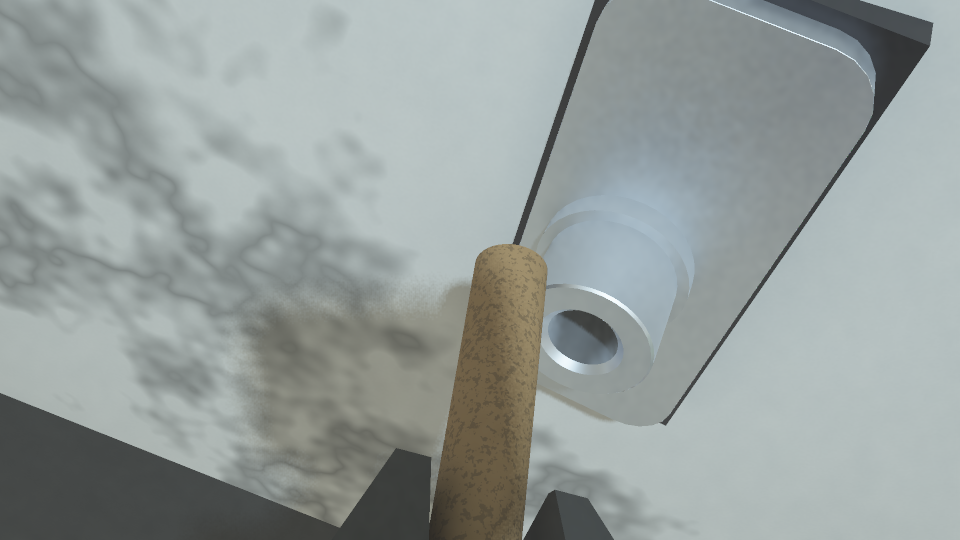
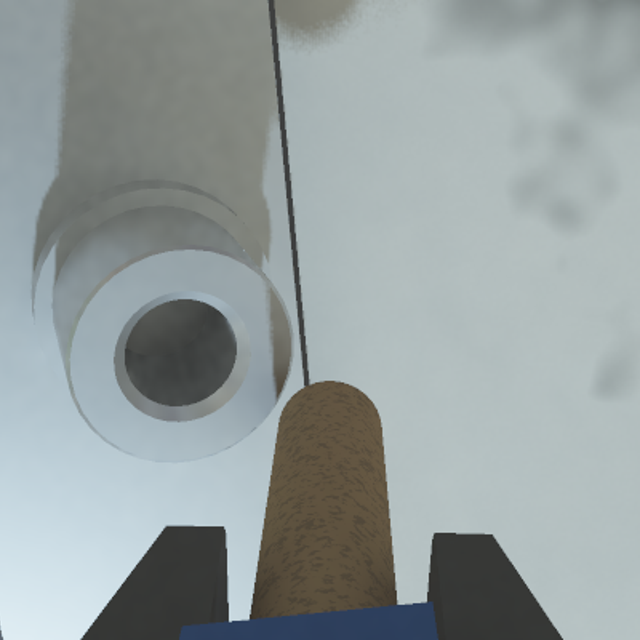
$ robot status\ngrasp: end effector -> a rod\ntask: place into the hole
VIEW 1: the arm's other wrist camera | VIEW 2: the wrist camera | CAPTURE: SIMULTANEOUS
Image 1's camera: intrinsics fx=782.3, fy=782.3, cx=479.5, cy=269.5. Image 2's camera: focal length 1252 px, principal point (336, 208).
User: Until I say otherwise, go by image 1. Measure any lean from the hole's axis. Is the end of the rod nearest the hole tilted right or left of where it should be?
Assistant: left
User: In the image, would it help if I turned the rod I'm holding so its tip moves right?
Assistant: Yes
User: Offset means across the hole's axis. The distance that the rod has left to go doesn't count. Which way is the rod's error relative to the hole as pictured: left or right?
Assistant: Left
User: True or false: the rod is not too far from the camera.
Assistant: True
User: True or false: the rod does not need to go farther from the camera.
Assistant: False
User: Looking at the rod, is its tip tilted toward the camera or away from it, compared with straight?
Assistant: toward
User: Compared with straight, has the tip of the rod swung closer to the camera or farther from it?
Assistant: closer
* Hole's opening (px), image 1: (580, 343)
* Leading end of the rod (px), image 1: (511, 268)
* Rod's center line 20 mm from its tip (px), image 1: (495, 381)
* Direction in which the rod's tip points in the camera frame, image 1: [0.13, -0.76, 0.64]
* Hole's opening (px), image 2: (183, 357)
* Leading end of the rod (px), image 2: (329, 430)
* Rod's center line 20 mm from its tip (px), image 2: (327, 508)
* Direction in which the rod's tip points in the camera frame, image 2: [0.01, -0.17, 0.99]
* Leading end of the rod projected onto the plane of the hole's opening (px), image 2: (325, 424)
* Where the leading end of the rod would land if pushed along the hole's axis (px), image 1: (515, 261)
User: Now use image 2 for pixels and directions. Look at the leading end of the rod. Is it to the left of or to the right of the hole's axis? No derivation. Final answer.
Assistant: Right
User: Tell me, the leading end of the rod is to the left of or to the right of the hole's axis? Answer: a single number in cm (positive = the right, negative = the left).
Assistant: 1.50
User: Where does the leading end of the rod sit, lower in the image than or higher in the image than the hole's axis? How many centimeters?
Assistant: Lower, 0.92 cm
